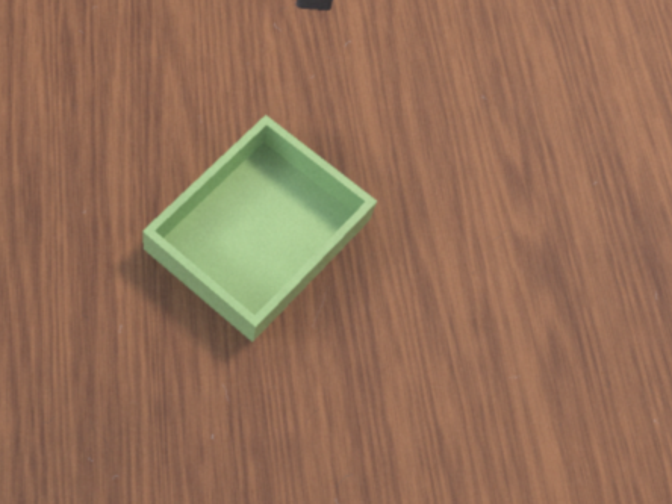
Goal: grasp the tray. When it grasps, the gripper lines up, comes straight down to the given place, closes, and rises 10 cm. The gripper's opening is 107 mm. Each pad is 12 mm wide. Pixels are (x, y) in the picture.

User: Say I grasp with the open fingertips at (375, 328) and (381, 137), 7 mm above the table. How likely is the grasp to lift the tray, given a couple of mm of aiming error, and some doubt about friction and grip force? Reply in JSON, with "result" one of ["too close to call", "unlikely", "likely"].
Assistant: {"result": "unlikely"}
